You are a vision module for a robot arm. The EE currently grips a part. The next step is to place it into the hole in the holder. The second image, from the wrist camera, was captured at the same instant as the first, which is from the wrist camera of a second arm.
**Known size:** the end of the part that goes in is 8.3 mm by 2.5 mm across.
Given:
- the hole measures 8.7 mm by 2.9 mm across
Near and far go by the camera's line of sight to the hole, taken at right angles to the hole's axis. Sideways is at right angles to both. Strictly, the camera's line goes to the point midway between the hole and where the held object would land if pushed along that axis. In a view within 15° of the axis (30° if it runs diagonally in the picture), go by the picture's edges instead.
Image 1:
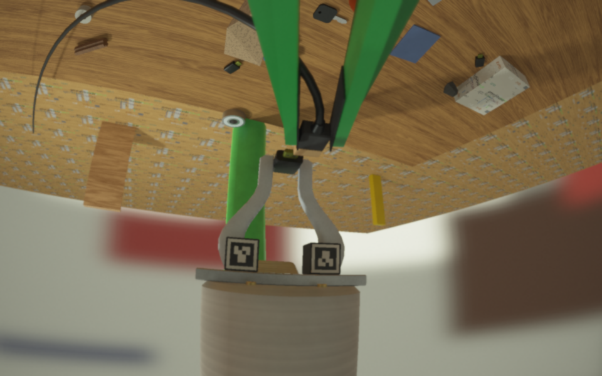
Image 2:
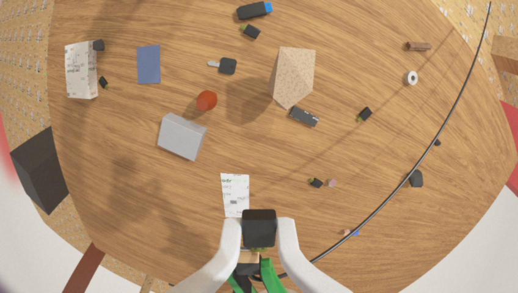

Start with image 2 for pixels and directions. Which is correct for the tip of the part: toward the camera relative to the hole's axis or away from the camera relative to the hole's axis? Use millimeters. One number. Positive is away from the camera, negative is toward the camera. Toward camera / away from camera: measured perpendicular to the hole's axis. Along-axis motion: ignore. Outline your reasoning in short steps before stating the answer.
Image 2: leading end at (259, 250), hole at (245, 249)
Image 1: leading end at (292, 151), hole at (306, 149)
Let g be the gap along the axis, d the offset away from image 2's camera, and s the offset to the right in image 2
s ≈ 6.9 mm
In image 2 it looks -1.5 mm out along the axis: 0.56 g + 0.83 d - 0.05 s = -1.5
In image 1 it looks 4.0 mm out along the axis: 0.45 g - 0.85 d + 0.26 s = 4.0
Solving: g = 1.0 mm, d = -2.1 mm
Final answer: -2.1

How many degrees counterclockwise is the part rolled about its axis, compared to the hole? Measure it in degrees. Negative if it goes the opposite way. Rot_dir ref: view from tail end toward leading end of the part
1

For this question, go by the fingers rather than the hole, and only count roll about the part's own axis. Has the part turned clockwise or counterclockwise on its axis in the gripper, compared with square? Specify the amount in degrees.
counterclockwise, 1°

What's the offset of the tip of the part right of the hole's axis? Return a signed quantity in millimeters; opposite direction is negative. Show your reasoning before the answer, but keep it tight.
Leading end at (259, 250), hole at (245, 249)
Gap along the axis ≈ 0.9 mm
Pushed straight in, it lands at (259, 251)
Its miss has a component of 13.6 px right
Scale that way ≈ 1.97 px/mm
Offset = 13.6 / 1.97 = 6.9 mm
Final answer: 6.9
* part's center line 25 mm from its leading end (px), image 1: (284, 167)
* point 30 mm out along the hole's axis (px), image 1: (296, 169)
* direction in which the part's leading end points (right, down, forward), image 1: [0.22, -0.27, -0.94]
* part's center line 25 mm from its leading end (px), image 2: (259, 217)
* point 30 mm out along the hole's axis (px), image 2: (239, 208)
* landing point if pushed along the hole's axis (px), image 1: (292, 150)
